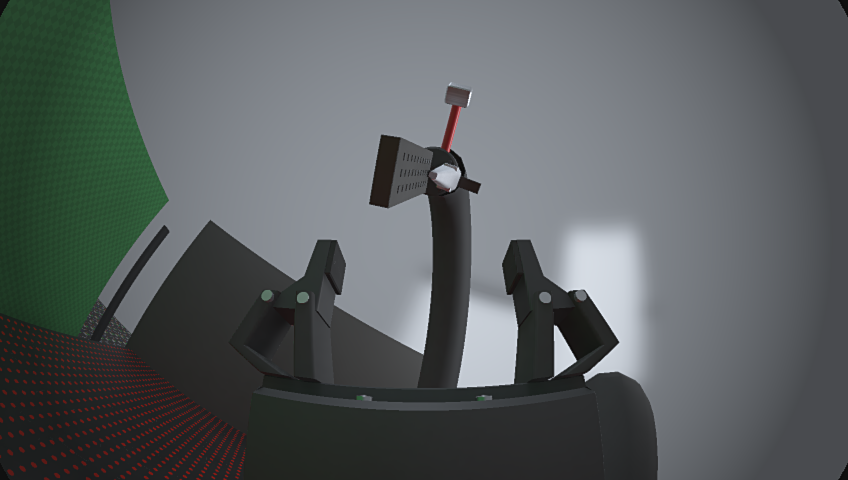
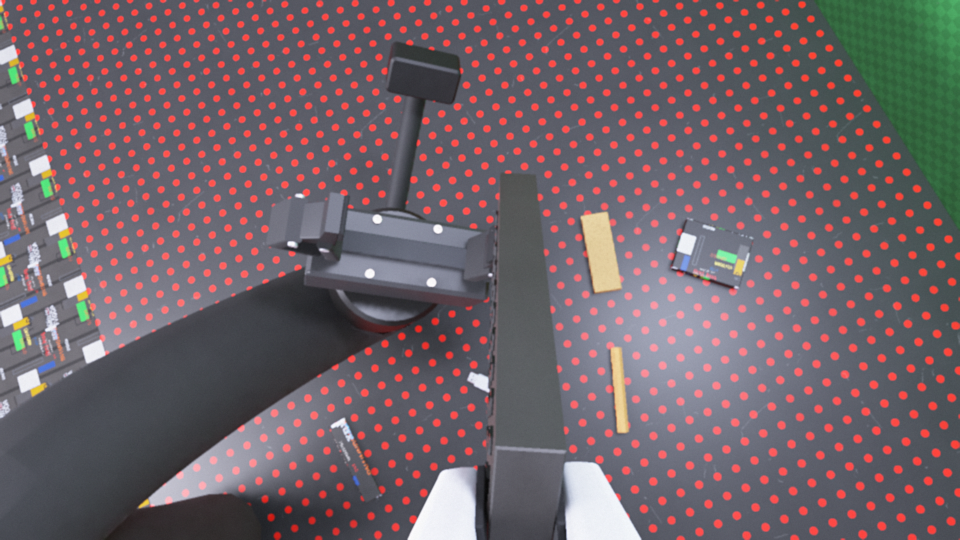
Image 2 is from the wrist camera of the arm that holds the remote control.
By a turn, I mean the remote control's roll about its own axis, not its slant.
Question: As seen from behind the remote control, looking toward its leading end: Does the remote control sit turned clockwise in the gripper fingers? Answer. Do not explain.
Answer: Yes
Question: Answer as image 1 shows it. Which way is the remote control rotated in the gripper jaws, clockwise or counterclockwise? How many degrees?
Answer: Counterclockwise, 8.5 degrees
